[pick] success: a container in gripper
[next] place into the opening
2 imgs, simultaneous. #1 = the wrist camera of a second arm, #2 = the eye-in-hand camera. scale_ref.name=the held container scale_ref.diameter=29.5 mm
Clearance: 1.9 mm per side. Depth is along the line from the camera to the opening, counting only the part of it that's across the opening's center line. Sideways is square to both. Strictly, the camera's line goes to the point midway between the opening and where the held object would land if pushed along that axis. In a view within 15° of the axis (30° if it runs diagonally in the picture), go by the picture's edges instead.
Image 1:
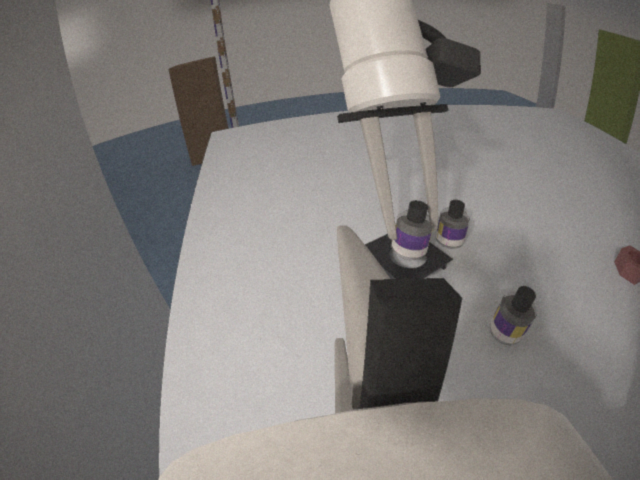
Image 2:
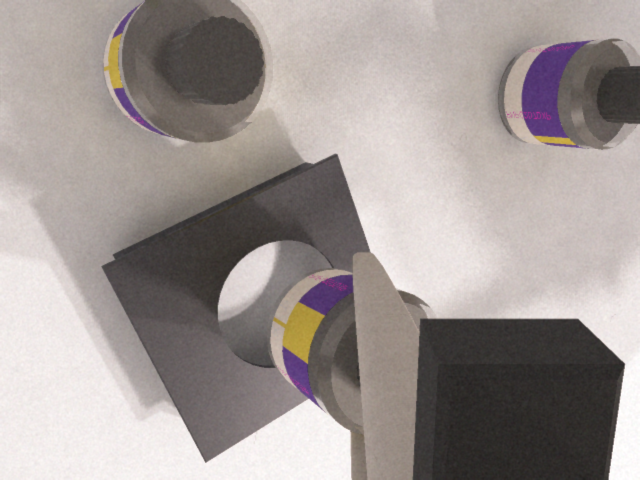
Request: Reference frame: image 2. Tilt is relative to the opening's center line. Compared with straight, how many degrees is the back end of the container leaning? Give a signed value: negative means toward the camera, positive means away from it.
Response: -4°
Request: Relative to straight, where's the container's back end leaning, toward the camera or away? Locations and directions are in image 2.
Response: It's leaning toward the camera.
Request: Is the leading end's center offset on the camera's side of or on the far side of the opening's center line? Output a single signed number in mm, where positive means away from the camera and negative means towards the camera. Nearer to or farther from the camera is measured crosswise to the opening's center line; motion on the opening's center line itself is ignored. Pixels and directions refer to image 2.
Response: 6.5
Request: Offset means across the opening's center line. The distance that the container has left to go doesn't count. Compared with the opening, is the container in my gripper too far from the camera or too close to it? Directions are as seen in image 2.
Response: It's too far from the camera.
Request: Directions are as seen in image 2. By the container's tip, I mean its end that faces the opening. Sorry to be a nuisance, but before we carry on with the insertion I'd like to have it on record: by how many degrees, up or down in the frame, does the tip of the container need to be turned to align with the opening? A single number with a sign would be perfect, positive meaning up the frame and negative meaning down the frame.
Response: +3°
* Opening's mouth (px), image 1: (408, 254)
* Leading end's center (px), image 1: (408, 250)
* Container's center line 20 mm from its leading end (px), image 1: (413, 230)
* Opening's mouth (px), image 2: (282, 305)
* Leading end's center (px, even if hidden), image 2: (321, 327)
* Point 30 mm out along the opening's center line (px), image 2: (337, 348)
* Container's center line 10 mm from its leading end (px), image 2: (340, 337)
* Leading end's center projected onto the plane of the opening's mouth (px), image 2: (303, 314)
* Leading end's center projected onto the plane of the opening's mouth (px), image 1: (407, 259)
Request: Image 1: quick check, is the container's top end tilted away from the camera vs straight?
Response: yes
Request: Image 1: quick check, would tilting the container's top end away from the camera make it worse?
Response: yes
